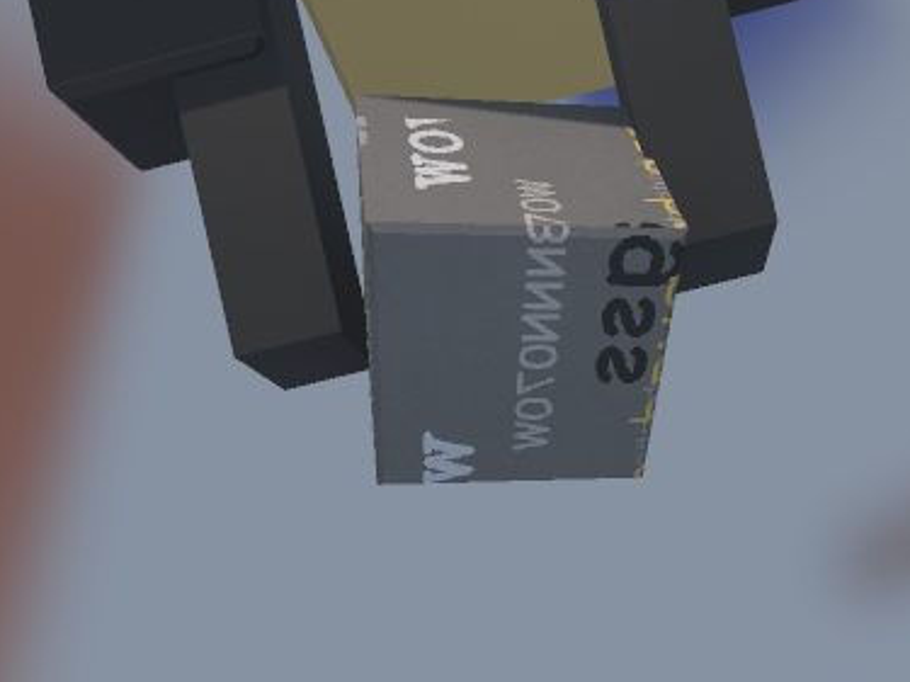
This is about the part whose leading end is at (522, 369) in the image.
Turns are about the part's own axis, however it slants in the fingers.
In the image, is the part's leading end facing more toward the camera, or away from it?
toward
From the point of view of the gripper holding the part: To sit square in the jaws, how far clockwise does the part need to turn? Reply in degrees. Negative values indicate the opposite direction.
18
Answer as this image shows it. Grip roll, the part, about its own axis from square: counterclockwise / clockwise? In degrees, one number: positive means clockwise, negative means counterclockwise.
18
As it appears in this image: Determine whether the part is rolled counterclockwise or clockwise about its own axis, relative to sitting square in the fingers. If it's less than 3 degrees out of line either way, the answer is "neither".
clockwise
